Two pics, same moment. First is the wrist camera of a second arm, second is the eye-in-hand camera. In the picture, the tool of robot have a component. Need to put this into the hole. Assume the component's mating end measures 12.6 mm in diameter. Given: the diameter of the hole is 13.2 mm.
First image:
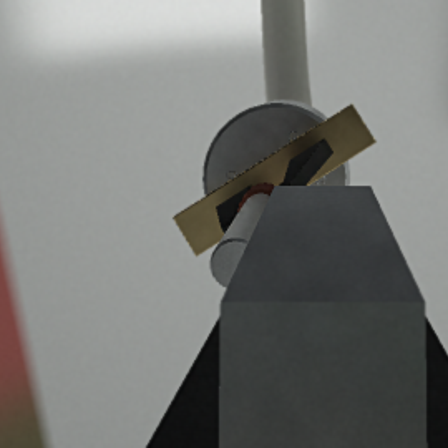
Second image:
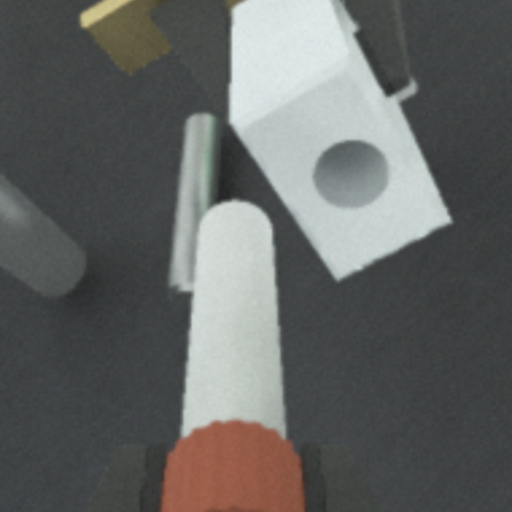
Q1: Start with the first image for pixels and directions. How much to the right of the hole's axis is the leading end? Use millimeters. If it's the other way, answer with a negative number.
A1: -21.6
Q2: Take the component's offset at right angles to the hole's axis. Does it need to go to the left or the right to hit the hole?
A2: right
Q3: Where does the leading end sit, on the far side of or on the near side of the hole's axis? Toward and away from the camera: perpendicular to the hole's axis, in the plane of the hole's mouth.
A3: Far side
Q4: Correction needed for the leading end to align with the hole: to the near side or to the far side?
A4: Near side
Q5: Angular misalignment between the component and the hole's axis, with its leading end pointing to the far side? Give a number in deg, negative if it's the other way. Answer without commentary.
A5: 0
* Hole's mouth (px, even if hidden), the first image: [327, 259]
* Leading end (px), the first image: [235, 265]
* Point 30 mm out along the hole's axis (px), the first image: [327, 227]
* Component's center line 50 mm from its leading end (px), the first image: [259, 215]
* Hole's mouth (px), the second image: [351, 175]
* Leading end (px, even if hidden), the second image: [235, 230]
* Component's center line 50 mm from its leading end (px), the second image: [233, 445]
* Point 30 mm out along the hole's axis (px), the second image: [377, 273]
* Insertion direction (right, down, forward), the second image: [-0.02, -0.34, 0.94]
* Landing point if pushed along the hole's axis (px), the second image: [235, 230]
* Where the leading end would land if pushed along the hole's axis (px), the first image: [234, 265]
